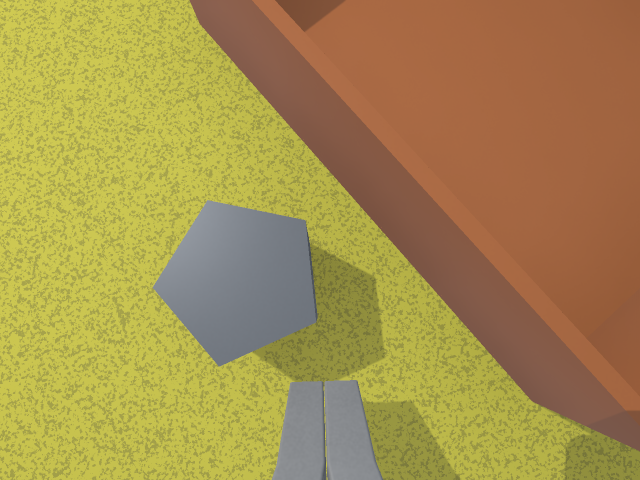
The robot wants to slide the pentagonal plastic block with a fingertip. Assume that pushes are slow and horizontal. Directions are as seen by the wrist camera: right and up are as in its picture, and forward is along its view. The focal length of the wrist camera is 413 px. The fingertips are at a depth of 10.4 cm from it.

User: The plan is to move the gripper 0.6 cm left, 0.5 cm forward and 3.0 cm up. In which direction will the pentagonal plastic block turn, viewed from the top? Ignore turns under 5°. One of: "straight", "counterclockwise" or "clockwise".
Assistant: counterclockwise

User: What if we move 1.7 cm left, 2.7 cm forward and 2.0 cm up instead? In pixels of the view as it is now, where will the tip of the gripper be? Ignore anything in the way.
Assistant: (270, 302)

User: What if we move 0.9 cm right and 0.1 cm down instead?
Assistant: (361, 401)
